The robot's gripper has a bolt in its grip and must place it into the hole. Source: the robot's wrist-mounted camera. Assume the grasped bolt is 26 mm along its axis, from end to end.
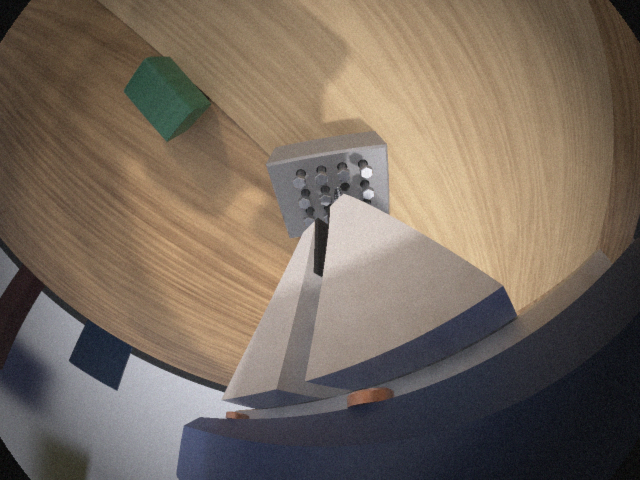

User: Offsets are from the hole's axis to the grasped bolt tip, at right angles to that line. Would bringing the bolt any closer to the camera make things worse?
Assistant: No

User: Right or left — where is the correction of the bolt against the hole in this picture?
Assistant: Right

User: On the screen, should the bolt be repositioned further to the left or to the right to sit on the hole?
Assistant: It should be repositioned further to the right.
